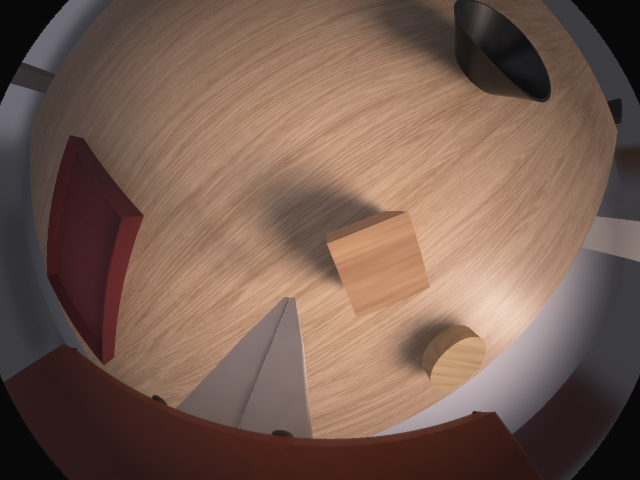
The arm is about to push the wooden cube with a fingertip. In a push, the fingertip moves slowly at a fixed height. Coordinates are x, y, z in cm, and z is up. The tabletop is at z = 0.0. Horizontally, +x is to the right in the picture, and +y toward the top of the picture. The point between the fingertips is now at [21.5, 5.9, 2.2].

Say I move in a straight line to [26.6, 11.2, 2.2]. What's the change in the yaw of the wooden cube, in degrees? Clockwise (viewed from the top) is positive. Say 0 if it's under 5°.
42
